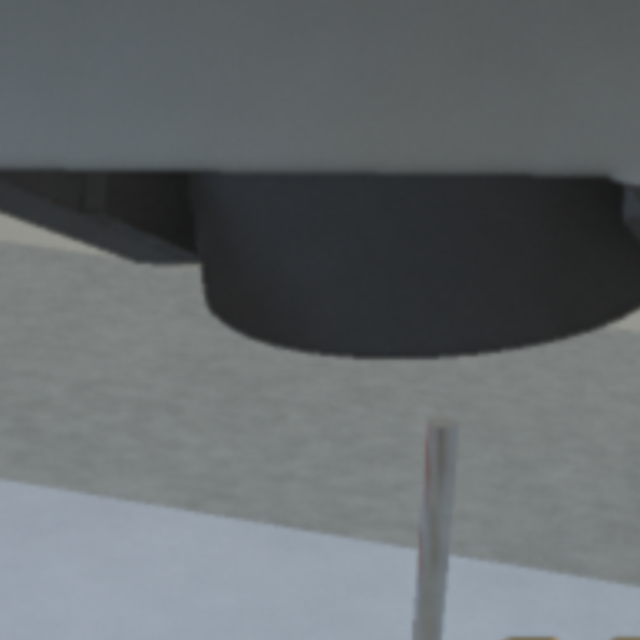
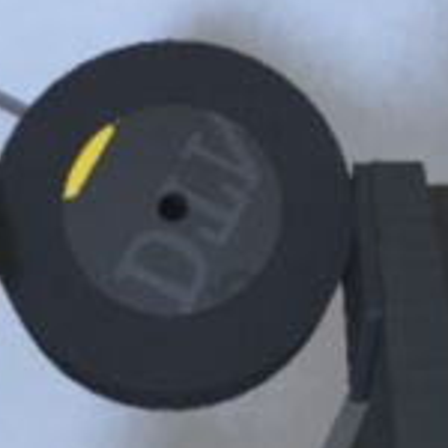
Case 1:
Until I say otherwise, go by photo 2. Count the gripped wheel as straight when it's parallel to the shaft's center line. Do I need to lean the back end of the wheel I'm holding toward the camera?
No.

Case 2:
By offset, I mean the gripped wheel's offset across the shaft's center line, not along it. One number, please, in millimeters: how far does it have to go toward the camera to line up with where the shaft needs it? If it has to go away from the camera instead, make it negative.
-5.5 mm

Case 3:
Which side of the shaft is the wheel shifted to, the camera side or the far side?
The camera side, 5.5 mm.

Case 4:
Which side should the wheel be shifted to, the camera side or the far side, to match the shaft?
The far side, 5.5 mm.

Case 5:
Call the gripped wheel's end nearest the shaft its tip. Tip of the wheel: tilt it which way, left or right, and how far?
5° to the left
